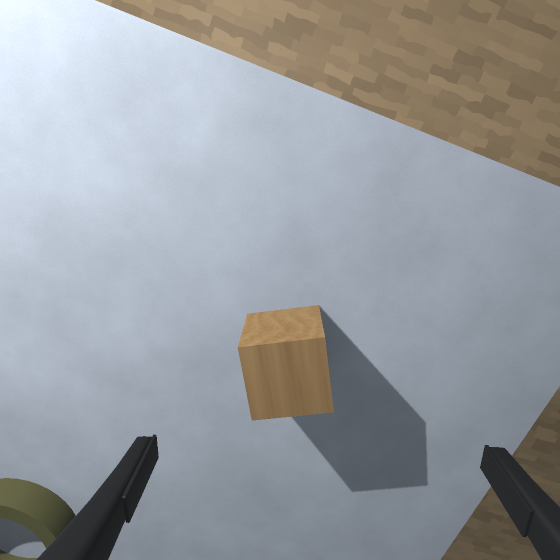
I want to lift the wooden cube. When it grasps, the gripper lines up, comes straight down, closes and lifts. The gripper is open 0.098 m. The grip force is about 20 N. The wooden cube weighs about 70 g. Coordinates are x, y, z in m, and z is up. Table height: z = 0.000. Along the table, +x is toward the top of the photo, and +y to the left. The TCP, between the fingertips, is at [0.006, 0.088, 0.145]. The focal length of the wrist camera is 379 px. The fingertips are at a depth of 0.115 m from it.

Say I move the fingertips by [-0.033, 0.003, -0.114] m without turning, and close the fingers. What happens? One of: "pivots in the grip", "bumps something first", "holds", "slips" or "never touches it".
holds

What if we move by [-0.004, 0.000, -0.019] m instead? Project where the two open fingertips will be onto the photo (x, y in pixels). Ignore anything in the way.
[176, 416] and [454, 424]

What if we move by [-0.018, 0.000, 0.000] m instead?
[163, 491] and [472, 501]

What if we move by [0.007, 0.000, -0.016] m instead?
[172, 395] and [461, 404]
